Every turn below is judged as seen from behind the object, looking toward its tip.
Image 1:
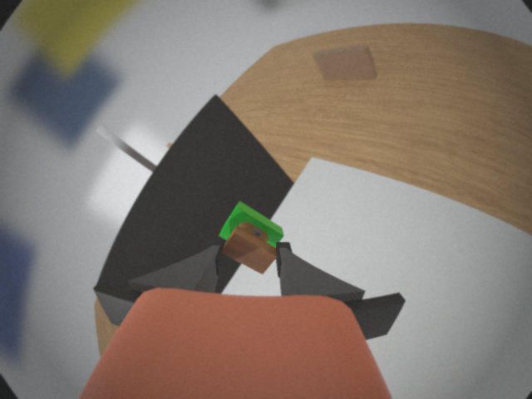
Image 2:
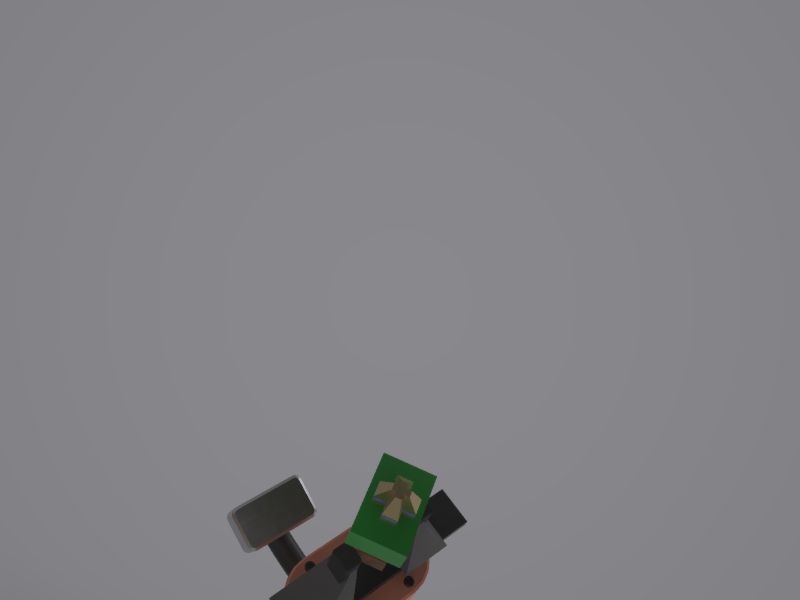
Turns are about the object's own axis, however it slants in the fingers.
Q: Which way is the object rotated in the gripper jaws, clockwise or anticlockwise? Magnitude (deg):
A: Clockwise, 32°

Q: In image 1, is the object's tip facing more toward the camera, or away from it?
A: Away
